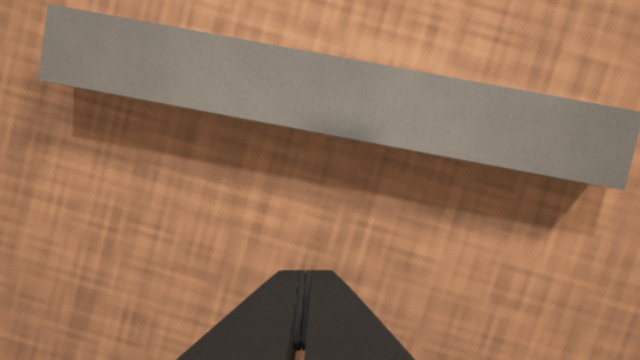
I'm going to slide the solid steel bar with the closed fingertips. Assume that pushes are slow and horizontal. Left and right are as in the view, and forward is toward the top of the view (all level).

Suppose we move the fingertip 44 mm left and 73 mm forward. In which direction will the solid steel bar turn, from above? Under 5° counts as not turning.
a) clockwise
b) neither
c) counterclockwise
a

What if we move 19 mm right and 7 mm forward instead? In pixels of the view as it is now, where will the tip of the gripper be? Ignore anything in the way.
(365, 253)
